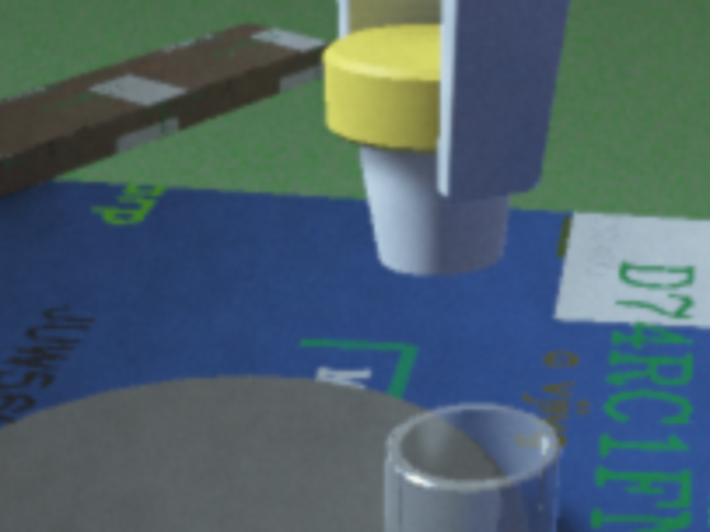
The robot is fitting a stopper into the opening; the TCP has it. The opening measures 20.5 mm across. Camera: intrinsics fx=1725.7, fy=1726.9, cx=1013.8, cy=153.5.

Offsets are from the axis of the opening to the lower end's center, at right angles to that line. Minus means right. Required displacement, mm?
-5.3 mm
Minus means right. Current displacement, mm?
5.3 mm
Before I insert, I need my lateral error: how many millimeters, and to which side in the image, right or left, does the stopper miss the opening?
5.3 mm, left
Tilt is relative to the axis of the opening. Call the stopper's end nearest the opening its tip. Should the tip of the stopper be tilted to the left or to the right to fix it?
The tip should be tilted to the left.
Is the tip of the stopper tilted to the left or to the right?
The tip is tilted to the right.
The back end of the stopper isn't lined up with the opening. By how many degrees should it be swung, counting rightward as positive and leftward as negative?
+3°
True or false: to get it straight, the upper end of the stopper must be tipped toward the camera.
True
